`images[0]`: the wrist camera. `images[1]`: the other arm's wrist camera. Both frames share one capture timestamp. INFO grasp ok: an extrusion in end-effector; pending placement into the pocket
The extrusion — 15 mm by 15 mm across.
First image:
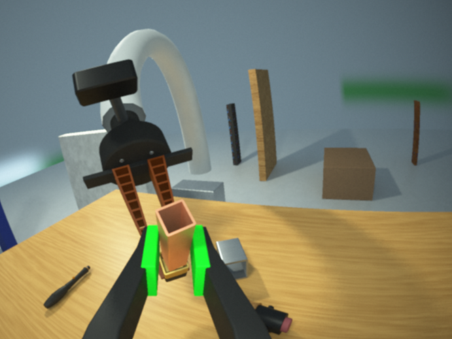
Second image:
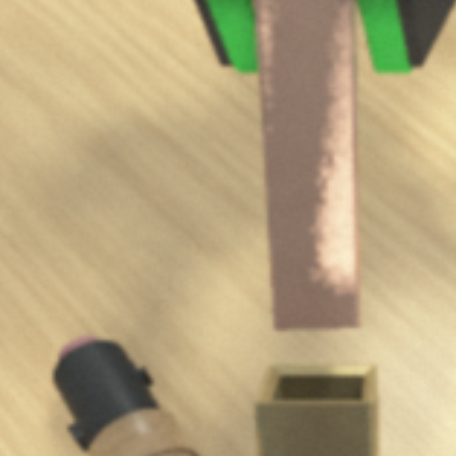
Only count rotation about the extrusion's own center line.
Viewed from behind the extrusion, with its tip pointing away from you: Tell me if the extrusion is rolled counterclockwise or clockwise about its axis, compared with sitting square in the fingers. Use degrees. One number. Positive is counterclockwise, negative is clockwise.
24.4

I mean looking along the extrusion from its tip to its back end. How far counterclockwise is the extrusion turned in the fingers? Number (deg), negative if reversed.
-24.4

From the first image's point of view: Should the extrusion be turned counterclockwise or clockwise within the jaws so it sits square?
Clockwise
